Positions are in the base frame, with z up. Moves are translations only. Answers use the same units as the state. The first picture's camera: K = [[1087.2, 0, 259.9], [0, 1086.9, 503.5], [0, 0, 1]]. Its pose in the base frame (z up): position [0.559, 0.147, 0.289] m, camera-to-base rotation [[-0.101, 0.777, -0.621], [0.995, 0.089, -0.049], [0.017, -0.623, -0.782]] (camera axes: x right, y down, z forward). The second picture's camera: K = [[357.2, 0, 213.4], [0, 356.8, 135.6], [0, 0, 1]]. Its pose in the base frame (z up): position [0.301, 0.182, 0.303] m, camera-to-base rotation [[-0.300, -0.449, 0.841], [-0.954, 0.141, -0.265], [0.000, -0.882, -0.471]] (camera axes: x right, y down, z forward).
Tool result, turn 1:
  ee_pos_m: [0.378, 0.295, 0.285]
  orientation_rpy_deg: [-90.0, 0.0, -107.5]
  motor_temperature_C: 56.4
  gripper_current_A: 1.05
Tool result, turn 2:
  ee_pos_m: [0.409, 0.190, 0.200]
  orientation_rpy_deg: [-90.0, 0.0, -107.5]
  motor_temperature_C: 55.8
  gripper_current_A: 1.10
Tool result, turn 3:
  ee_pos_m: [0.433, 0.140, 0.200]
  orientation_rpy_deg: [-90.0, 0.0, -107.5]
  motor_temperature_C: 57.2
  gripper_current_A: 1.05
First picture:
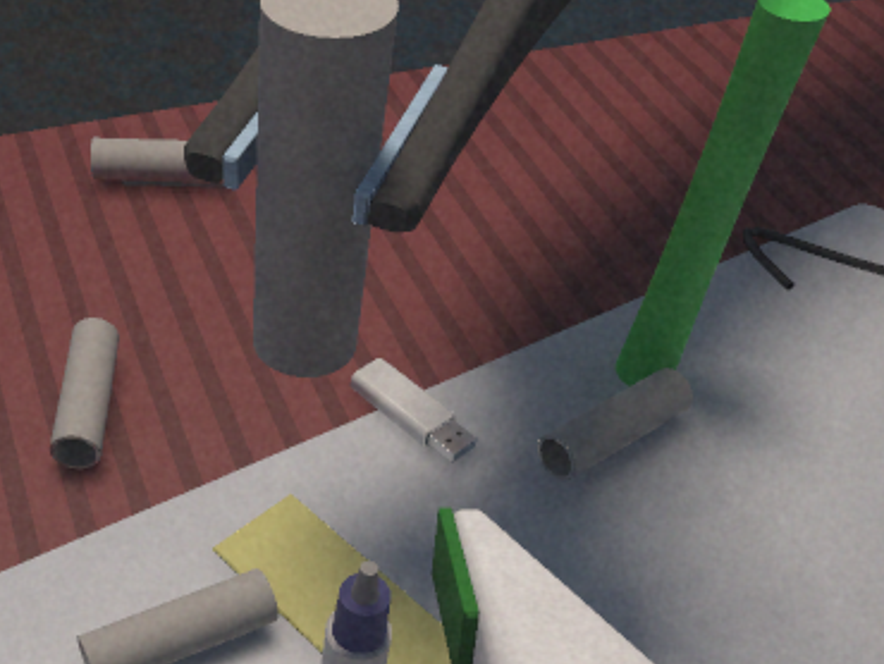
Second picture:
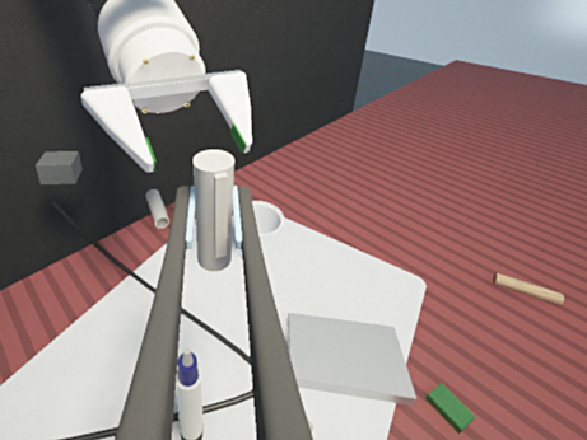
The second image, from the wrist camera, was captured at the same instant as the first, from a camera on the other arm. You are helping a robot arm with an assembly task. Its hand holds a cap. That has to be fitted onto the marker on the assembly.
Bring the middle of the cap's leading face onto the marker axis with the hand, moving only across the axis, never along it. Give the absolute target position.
[0.431, 0.157, 0.200]
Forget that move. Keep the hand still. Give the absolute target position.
[0.433, 0.140, 0.200]
